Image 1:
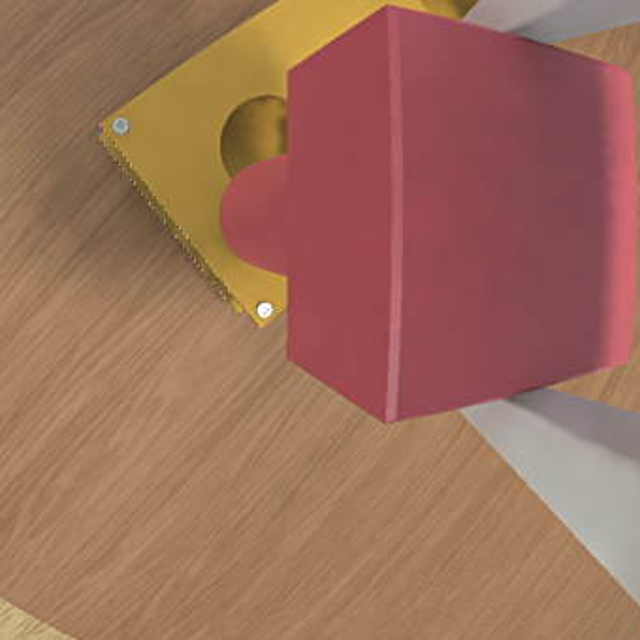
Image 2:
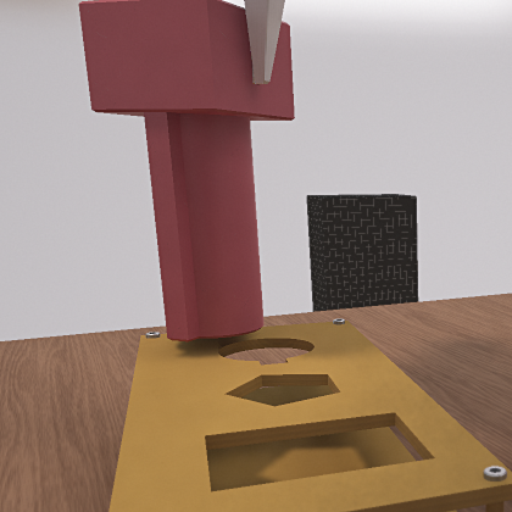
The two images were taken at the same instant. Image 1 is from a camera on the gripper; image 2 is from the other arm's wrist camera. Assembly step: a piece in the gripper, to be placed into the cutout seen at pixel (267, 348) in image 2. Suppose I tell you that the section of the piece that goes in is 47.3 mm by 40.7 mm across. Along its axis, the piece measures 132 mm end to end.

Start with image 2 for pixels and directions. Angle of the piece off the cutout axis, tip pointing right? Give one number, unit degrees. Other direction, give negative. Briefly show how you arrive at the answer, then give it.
Tip at (217,328)
50 mm back along its center line: (208,217)
If it were straight, that would be at (207,217)
The difference has a component of 0.8 px right
At about 2.43 px/mm, that's 0.8 / 2.43 = 0.3 mm
Its rear end leans asin(0.3 / 50) = 0° that way
=> 0
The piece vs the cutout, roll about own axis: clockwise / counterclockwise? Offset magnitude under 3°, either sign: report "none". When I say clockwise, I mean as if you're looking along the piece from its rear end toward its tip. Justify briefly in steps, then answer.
Across its tip, its midline runs from (182,325) to (254,331)
Matched to the cutout, that would run from (172,331) to (260,325)
So it's rolled about 39° clockwise
=> clockwise
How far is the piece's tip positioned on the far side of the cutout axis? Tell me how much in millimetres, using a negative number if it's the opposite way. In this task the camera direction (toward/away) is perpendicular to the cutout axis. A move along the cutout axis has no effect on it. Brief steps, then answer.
Image 2: tip at (217,328), cutout at (267,348)
Image 1: tip at (271,215), cutout at (271,147)
Let g be the gap along the axis, d the offset away from image 2's camera, and s the offset to the right in image 2
s ≈ -20.4 mm
In image 2 it looks 10.5 mm out along the axis: 0.97 g + 0.24 d + 0.01 s = 10.5
In image 1 it looks -8.5 mm out along the axis: 0.35 g - 0.91 d - 0.23 s = -8.5
Solving: g = 6.8 mm, d = 17.1 mm
=> +17.1
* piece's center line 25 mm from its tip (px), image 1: (295,215)
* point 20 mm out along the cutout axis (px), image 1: (289,140)
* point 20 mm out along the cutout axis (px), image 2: (263,304)
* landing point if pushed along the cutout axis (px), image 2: (219,343)
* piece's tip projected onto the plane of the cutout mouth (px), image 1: (265,215)
